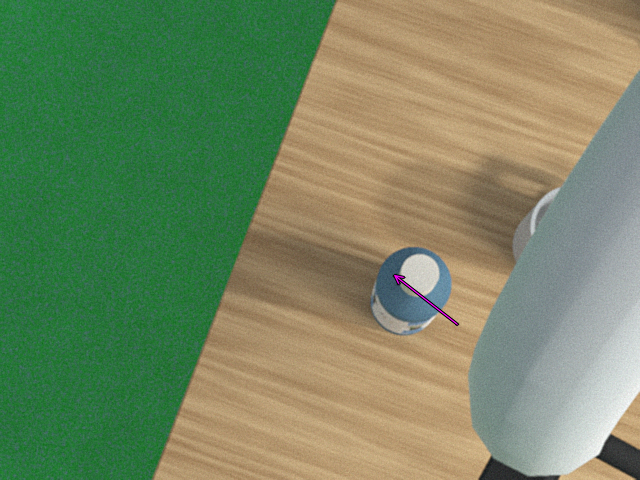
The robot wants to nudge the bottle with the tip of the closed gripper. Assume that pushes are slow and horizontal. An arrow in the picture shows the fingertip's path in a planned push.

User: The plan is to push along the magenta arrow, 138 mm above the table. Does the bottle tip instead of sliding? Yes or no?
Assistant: Yes

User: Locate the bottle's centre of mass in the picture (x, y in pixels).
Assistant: (409, 292)
